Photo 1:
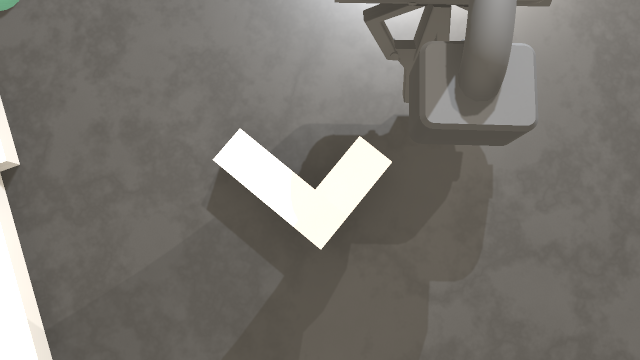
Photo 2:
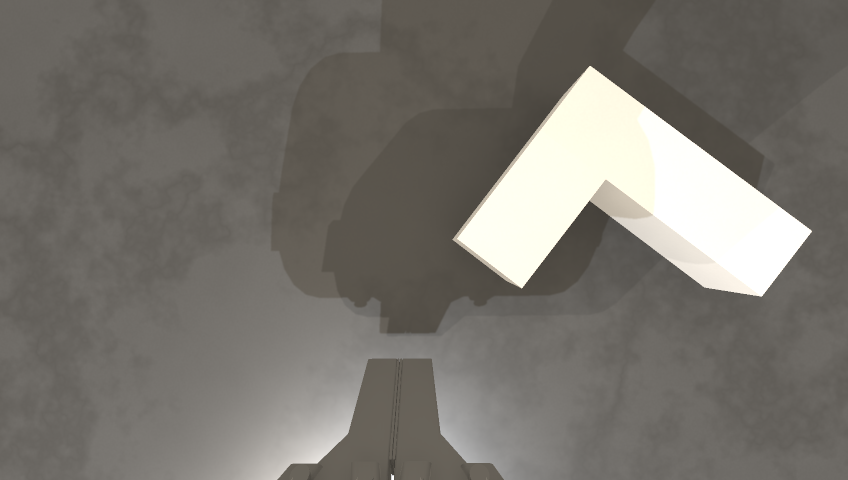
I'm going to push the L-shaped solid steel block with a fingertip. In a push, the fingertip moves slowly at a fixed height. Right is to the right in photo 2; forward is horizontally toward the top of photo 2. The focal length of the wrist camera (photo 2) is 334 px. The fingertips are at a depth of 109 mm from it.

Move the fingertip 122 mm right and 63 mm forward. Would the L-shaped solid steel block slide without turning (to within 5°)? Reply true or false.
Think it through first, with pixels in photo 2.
The push goes from (400, 367) to (778, 175).
In photo 2, it goes mostly right.
The center of mass is at (608, 194).
The push's line passes below the center of mass.
Pushing right, below the center of mass, turns it counterclockwise.
Answer: false

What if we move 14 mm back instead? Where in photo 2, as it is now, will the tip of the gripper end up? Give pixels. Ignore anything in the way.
(400, 412)

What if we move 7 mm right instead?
(420, 367)

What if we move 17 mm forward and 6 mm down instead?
(402, 311)

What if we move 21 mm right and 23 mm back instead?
(464, 439)

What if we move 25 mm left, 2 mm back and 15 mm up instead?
(307, 394)
